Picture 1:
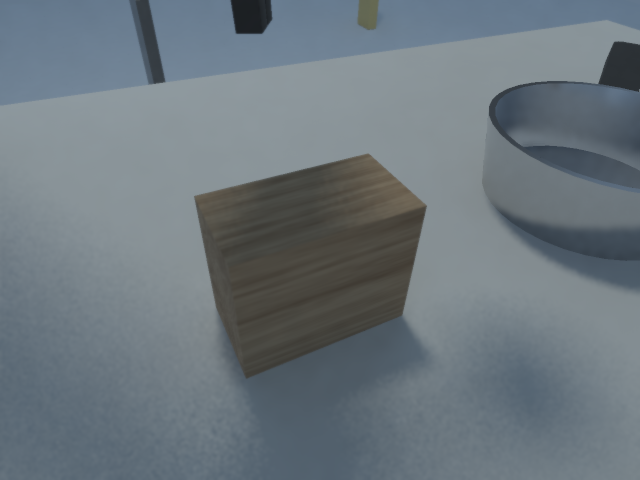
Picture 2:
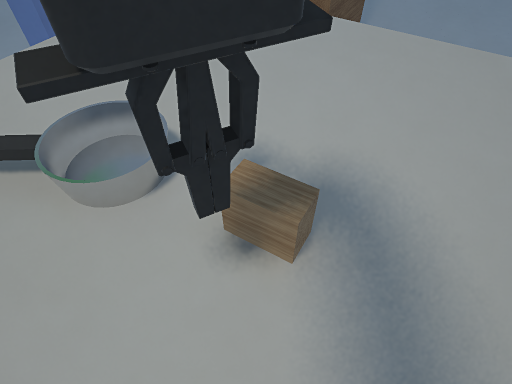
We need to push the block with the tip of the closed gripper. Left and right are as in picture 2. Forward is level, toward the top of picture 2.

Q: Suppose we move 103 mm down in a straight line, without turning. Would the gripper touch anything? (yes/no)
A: yes
